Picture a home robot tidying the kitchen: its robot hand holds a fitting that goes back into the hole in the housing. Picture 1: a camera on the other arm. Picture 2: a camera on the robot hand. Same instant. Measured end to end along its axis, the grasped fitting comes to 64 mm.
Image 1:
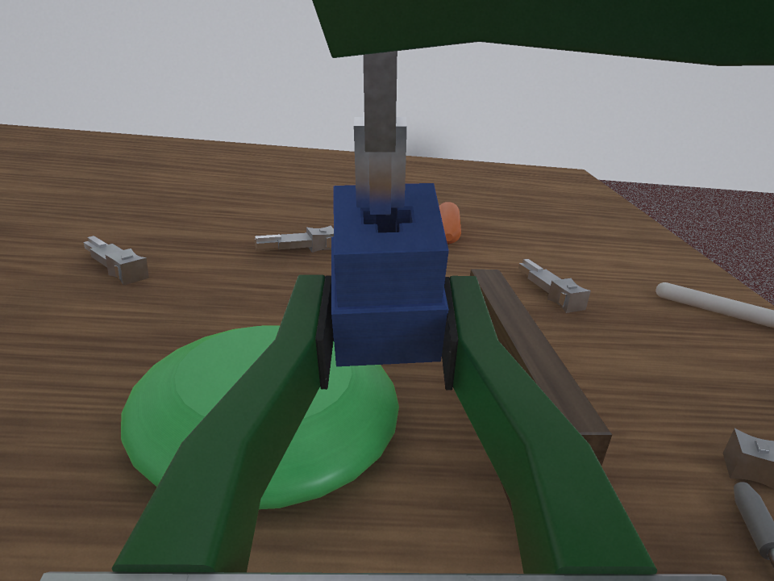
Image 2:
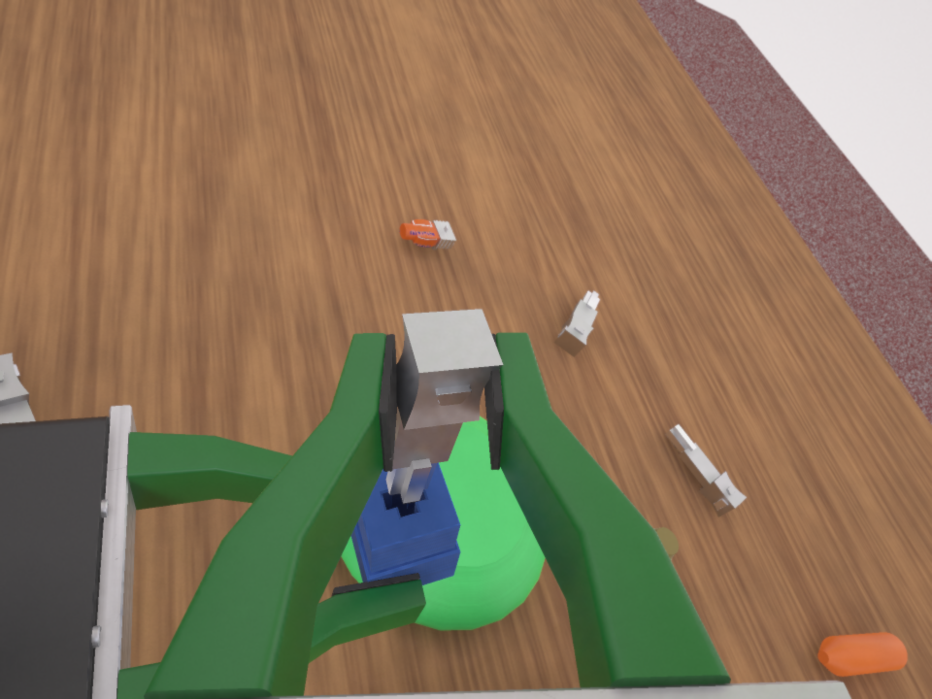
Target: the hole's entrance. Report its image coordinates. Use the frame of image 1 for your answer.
[387, 215]
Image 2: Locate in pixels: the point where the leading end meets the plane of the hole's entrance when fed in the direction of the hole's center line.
[406, 489]
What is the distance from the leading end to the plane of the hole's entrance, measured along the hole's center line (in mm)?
2.8
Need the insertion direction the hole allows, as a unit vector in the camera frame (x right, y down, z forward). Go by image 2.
[-0.12, 0.61, 0.79]
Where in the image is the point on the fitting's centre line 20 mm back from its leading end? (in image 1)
[380, 118]
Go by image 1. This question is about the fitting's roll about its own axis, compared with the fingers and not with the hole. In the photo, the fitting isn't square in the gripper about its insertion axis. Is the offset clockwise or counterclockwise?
Counterclockwise
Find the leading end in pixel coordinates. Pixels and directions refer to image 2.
[406, 485]
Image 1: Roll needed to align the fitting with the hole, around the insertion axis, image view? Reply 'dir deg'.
ccw 4
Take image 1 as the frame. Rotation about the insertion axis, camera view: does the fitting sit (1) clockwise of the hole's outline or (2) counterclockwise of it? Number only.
1
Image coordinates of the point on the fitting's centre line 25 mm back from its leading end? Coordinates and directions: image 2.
[421, 437]
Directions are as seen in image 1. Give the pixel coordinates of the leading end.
[380, 202]
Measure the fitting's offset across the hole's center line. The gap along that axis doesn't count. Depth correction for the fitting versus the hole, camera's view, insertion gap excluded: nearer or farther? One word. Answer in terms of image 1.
nearer
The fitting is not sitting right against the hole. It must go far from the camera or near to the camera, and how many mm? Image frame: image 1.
Near to the camera, by 1.0 mm.
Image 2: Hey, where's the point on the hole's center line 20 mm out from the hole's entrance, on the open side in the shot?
[406, 461]
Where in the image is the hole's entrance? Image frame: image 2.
[404, 495]
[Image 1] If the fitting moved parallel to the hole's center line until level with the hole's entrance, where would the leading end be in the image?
[380, 212]
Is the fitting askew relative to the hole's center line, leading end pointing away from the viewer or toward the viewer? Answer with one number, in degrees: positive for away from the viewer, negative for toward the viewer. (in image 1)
-6
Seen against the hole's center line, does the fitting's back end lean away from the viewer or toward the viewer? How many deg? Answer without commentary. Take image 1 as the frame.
6° away
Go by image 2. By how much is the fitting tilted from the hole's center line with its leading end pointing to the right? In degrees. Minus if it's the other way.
-6
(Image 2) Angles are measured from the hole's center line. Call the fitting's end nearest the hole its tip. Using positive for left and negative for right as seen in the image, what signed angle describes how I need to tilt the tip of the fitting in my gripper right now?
-6°
